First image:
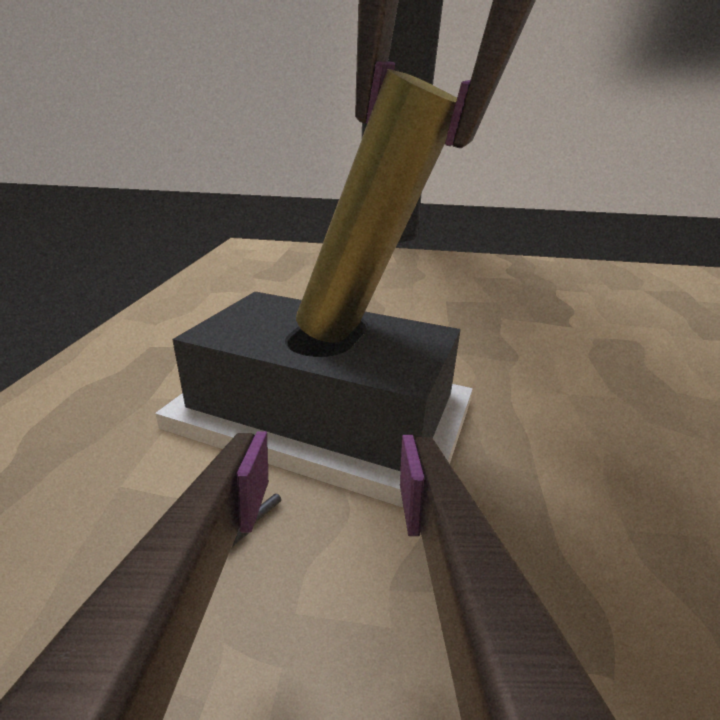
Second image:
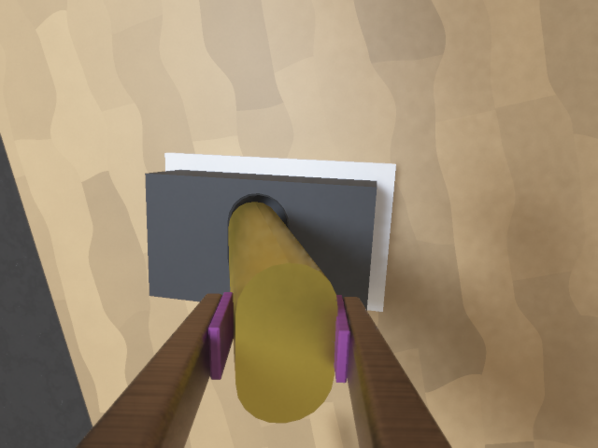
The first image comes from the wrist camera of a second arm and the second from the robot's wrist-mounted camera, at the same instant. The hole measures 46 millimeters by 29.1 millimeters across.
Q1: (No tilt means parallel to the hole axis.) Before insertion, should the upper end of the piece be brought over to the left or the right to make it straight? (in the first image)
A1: left
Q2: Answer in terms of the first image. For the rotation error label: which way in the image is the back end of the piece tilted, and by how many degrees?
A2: Right, 19.7°
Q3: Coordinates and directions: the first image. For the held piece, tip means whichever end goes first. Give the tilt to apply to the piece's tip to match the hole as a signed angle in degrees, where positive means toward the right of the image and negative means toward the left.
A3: +19.7°
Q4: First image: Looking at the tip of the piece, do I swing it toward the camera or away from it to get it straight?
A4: Toward
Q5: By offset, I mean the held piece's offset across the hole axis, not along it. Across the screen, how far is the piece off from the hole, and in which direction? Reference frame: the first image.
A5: 1 mm to the right
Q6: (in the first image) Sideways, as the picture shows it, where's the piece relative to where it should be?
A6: Too far right
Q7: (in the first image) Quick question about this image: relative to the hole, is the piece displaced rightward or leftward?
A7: It's displaced rightward.
